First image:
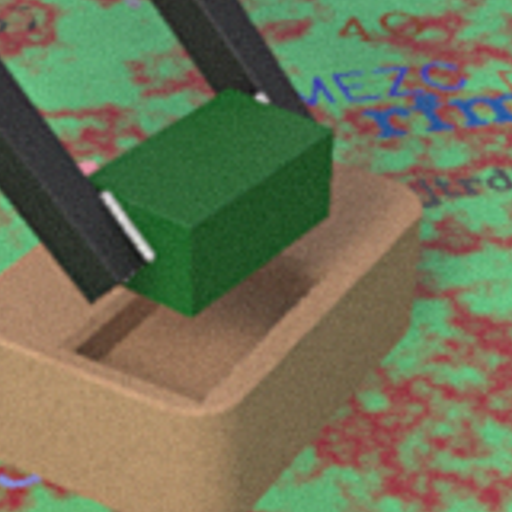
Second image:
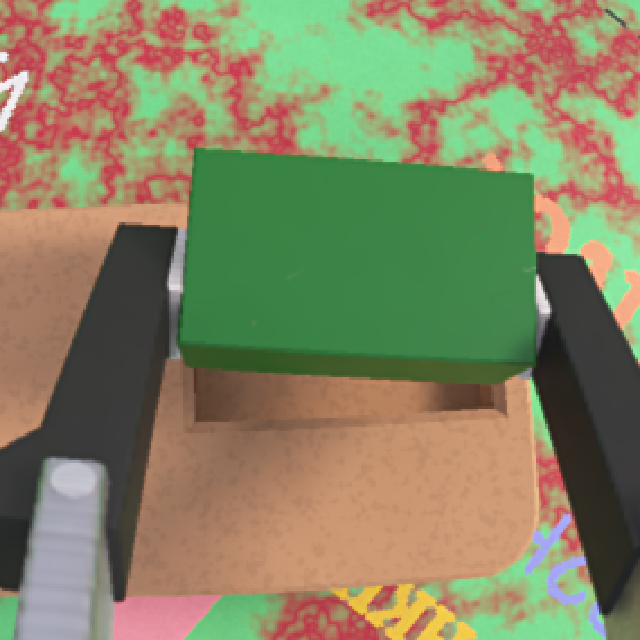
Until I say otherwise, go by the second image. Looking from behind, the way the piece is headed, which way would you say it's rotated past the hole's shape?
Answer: Clockwise.
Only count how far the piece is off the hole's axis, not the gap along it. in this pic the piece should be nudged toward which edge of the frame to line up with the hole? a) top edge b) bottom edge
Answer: b
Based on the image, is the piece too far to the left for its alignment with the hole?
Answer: Yes
